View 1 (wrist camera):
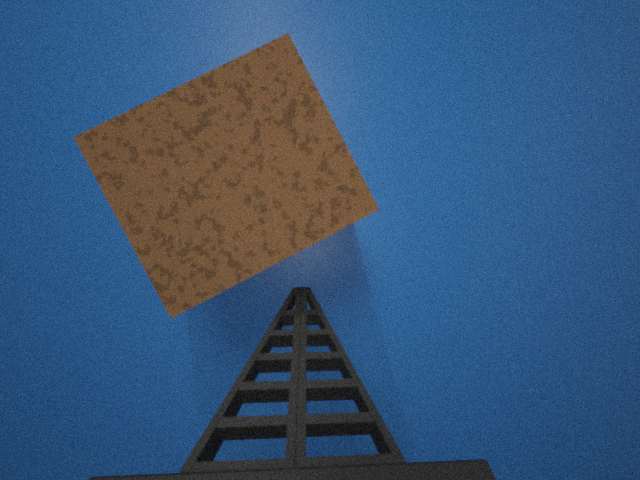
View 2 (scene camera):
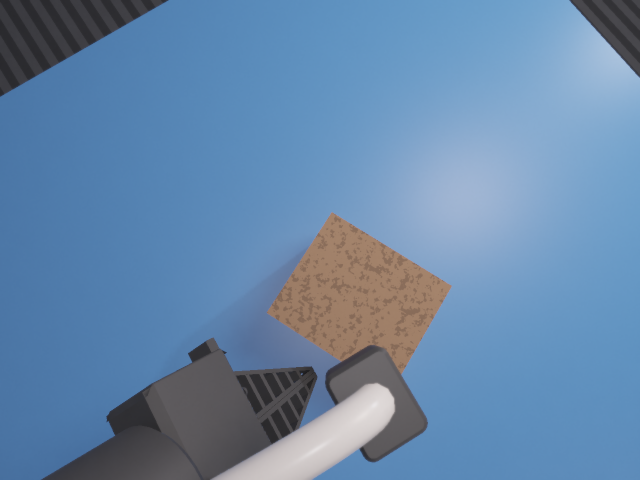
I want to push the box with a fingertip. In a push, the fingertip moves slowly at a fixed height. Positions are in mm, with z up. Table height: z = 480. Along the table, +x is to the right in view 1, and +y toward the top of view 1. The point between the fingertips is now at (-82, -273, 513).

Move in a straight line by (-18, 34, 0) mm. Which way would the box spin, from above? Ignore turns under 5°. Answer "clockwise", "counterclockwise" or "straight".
straight

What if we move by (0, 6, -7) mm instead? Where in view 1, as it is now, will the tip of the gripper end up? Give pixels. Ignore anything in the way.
(301, 277)

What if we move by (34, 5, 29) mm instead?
(387, 294)

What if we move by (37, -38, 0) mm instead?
(375, 365)

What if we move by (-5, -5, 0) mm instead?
(291, 301)

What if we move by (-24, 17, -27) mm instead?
(263, 255)
